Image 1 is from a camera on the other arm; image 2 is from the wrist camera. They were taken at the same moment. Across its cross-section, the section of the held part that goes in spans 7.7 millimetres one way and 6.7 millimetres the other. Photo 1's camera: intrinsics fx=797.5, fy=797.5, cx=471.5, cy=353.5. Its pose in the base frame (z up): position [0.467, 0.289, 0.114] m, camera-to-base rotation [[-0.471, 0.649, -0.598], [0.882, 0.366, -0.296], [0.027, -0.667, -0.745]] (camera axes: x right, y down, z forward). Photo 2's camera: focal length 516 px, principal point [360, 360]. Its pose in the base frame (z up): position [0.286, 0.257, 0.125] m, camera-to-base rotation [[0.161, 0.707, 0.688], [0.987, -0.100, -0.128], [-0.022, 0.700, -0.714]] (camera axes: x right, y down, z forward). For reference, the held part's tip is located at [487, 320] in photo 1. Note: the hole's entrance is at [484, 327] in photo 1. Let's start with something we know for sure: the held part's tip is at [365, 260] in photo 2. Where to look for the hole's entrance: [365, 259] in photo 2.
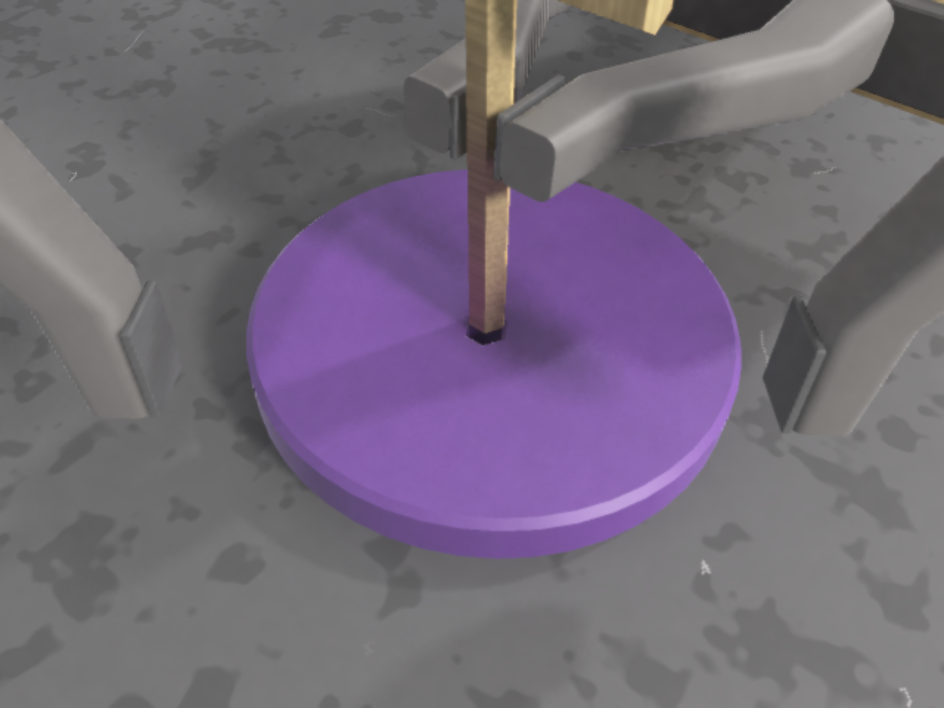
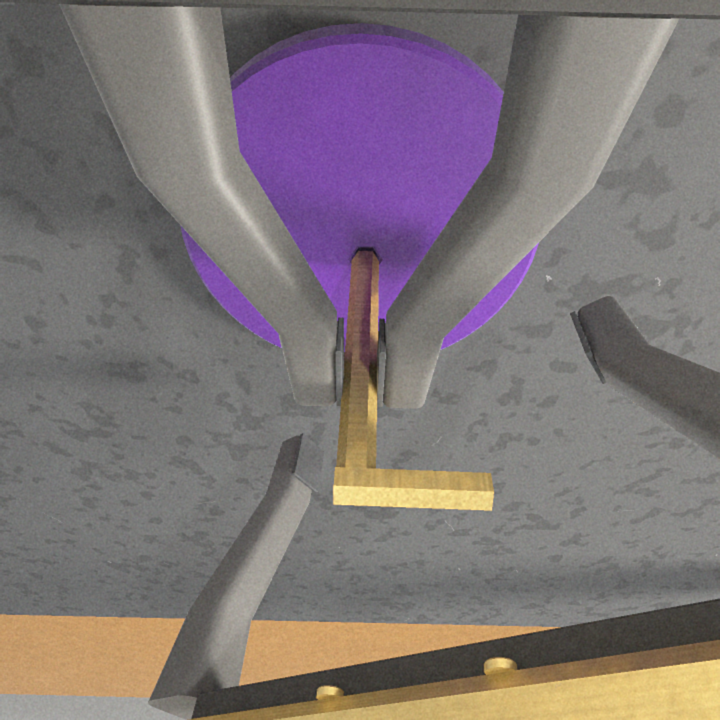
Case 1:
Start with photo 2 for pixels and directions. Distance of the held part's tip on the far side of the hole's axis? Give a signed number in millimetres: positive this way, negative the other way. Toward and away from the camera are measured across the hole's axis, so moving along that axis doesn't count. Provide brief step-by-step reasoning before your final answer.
Photo 2: leading end at [365, 260], hole at [365, 259]
Photo 1: leading end at [487, 320], hole at [484, 327]
Let g be the gap along the axis, d the offset away from photo 2's camera, and s the offset to the right in photo 2
s ≈ 0.0 mm
In photo 2 it looks 0.2 mm out along the axis: 0.55 g + 0.83 d = 0.2
In photo 1 it looks 1.5 mm out along the axis: 0.69 g - 0.59 d - 0.42 s = 1.5
Solving: g = 1.5 mm, d = -0.8 mm
Final answer: -0.8

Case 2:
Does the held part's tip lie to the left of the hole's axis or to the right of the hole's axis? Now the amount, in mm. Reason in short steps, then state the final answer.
Leading end at [365, 260], hole at [365, 259]
Gap along the axis ≈ 1.5 mm
Pushed straight in, it lands at [365, 257]
Its miss has a component of 0.1 px to the left
Scale that way ≈ 3.5 px/mm
Offset = 0.1 / 3.5 = 0.0 mm
Final answer: 0.0 mm

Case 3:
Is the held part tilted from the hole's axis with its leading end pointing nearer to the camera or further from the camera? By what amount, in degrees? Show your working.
If it were straight, the held part would be seen about 33° from end-on
It's seen about 36° from end-on
Its rear end leans 36 - 33 = 3° further from the camera, so its leading end points nearer to the camera
Final answer: nearer, 3°

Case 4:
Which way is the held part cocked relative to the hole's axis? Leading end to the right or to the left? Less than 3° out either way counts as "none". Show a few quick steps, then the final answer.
Leading end at [365, 260]
50 mm back along its center line: [359, 397]
If it were straight, that would be at [361, 391]
The difference has a component of 2.6 px to the left
At about 4.65 px/mm, that's 2.6 / 4.65 = 0.6 mm
Its rear end leans asin(0.6 / 50) = 1° that way, so its leading end points to the right
Final answer: none
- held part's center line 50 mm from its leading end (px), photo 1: [490, 95]
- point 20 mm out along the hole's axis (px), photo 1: [489, 251]
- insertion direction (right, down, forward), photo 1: [-0.03, 0.67, 0.74]
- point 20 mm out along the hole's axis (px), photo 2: [364, 302]
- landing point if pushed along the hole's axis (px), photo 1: [486, 325]

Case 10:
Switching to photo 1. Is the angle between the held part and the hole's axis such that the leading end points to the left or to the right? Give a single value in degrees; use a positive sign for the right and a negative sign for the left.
2

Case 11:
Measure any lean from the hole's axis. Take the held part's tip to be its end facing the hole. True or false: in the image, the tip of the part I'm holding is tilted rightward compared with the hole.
True
